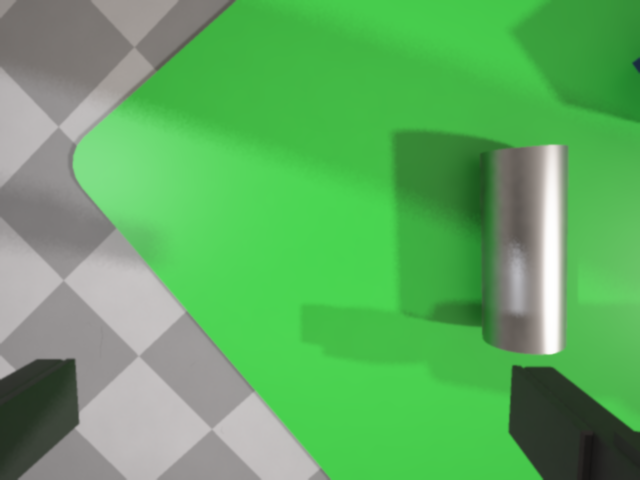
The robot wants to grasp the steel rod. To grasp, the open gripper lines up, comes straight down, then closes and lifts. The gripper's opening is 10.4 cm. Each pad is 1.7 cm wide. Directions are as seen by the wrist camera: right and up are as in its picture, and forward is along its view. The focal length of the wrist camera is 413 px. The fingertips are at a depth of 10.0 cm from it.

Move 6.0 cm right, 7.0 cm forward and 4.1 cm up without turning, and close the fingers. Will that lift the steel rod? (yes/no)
yes
